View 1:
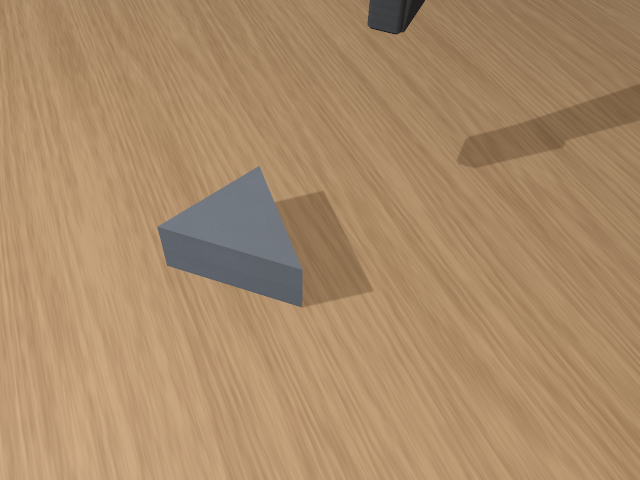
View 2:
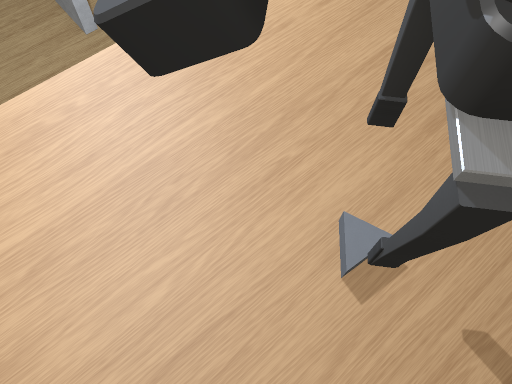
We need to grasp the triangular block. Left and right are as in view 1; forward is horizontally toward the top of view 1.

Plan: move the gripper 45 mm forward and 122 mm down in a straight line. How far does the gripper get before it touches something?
About 105 mm
